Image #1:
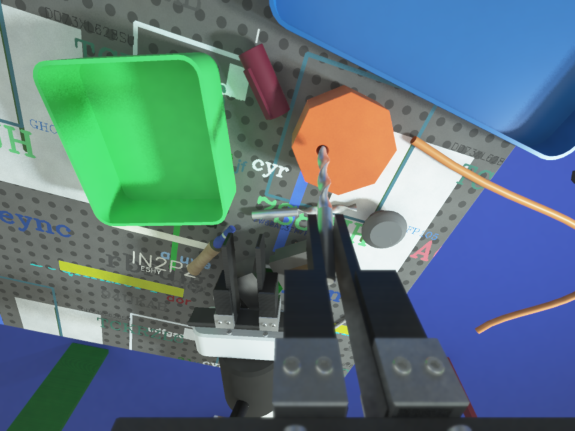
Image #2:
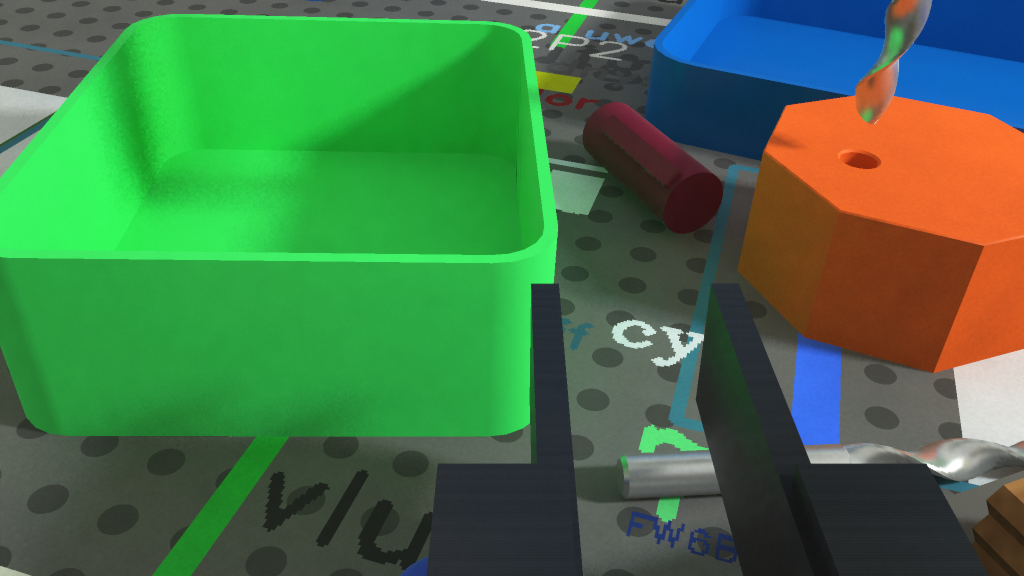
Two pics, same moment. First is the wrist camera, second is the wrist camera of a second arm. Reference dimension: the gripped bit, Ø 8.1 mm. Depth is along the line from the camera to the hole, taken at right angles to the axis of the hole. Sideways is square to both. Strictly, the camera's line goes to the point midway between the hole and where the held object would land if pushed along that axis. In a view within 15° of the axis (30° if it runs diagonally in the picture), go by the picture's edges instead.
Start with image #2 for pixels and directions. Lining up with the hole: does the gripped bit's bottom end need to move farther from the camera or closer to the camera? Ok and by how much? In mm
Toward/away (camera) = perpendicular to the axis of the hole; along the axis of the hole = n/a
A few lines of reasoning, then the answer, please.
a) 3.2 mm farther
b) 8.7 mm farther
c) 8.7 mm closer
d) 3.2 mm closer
Image #2: leading end at (865,111), hole at (859,158)
Image #1: leading end at (323,150), hole at (322,151)
Let g be the gap along the axis, d the offset away from image #2's camera, and s the offset to the right in image #2
s ≈ -1.4 mm
In image #2 it looks 10.4 mm out along the axis: 0.91 g + 0.42 d = 10.4
In image #1 it looks 0.1 mm out along the axis: 0.33 g - 0.74 d + 0.59 s = 0.1
Solving: g = 10.0 mm, d = 3.2 mm
Answer: d

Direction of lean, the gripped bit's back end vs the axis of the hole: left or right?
Right

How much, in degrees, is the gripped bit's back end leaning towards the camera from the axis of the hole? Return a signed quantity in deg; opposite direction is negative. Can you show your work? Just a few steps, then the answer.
If it were straight, the gripped bit would be seen about 68° from end-on
It's seen about 50° from end-on
Its back end leans 68 - 50 = 18° closer to the camera, so its leading end points farther from the camera
Answer: 18

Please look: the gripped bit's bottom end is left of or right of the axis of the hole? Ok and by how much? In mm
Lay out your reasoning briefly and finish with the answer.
Leading end at (865,111), hole at (859,158)
Gap along the axis ≈ 9.9 mm
Pushed straight in, it lands at (854,151)
Its miss has a component of 6.4 px left
Scale that way ≈ 4.59 px/mm
Offset = 6.4 / 4.59 = 1.4 mm
Answer: Left, 1.4 mm

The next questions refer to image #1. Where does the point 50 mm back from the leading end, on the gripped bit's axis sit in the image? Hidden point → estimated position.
(324,207)

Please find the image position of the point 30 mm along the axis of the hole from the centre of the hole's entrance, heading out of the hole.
(325,167)

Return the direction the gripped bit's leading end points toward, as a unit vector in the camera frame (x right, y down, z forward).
[0.07, -0.76, 0.64]

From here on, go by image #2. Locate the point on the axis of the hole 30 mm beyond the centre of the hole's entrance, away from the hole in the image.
(896,30)

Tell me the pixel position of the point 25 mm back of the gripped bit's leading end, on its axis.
(904,20)

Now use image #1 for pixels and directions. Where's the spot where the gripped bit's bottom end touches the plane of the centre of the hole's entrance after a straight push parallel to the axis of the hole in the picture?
(322,146)
